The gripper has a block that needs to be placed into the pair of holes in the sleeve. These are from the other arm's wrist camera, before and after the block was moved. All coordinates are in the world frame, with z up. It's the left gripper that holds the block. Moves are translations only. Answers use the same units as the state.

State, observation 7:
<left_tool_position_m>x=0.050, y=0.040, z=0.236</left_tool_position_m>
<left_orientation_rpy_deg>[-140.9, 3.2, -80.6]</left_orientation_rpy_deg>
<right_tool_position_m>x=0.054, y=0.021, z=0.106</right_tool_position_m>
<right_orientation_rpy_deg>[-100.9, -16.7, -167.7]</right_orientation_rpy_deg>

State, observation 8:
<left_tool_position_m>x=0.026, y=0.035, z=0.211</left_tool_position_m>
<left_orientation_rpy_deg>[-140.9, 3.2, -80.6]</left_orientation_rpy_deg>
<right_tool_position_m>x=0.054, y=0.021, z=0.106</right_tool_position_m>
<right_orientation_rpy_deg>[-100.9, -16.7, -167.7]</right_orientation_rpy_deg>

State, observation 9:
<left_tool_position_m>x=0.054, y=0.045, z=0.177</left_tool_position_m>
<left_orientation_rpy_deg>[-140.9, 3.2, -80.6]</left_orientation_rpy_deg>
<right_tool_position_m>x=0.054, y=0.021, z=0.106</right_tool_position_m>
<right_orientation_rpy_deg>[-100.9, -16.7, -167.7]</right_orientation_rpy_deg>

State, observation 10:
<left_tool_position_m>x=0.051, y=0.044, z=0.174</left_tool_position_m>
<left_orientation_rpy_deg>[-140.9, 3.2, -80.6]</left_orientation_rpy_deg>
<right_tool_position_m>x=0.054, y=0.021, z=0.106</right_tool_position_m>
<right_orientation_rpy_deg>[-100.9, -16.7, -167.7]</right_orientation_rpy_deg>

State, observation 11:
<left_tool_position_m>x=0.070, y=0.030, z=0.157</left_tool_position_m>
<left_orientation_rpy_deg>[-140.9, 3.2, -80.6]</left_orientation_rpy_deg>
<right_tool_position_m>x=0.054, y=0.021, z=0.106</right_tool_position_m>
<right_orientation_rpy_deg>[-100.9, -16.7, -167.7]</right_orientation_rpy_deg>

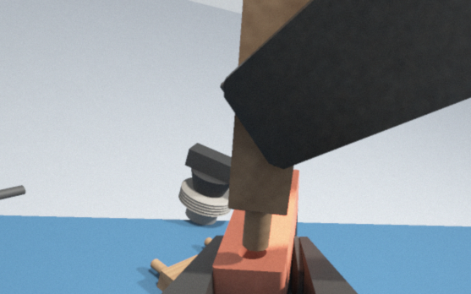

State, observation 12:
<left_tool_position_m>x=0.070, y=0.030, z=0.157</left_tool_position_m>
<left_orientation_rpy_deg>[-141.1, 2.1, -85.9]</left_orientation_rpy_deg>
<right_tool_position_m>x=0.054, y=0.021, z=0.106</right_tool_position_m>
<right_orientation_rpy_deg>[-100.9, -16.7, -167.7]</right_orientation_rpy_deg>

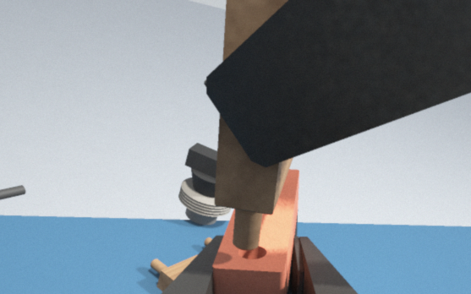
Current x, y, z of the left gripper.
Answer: x=0.070, y=0.030, z=0.157

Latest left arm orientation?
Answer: [-141.1, 2.1, -85.9]
